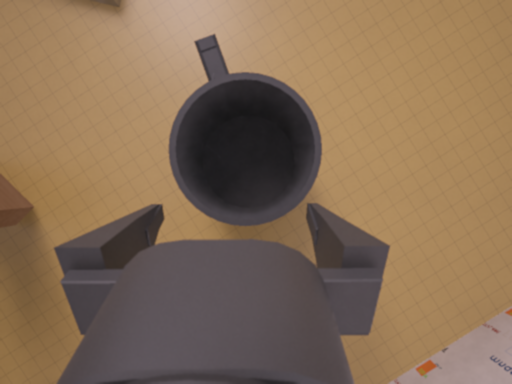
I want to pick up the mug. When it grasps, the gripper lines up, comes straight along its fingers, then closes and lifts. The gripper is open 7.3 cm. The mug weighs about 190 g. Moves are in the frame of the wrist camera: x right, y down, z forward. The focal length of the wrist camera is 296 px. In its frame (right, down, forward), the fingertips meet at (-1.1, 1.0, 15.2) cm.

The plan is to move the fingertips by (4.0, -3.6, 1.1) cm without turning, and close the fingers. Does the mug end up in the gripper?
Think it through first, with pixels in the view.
Open fingertips: (242, 143) and (375, 143)
Their height above the table: 6.2 cm
Way in: clear.
The fingers overlap it by 2.1 cm from their tips.
Width at the pads: 0.5 cm
Once gripped, the pads press on it about 10° from head-on.
Weight: about 190 g
Center of mass: (244, 149)
The pads can hold that.
Answer: Yes
